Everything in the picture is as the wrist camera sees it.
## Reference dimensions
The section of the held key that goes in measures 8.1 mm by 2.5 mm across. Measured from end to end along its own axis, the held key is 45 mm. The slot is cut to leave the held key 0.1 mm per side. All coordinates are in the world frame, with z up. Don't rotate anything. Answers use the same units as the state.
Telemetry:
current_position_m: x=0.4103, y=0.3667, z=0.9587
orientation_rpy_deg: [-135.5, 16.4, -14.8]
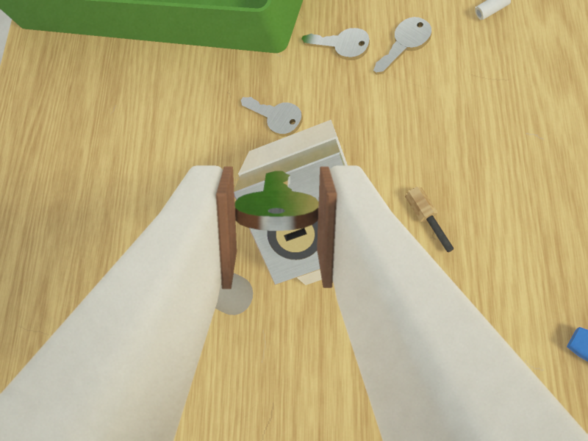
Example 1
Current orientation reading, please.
[-135.5, 16.4, -14.8]
